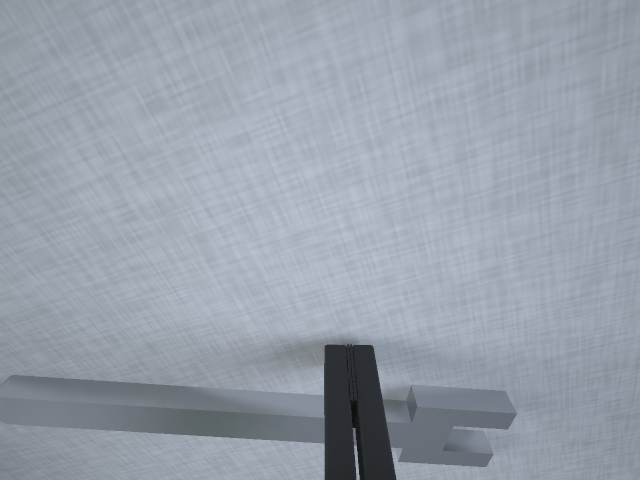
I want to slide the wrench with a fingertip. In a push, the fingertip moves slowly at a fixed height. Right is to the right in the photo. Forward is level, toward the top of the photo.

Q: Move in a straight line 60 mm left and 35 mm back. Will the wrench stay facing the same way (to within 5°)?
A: No.
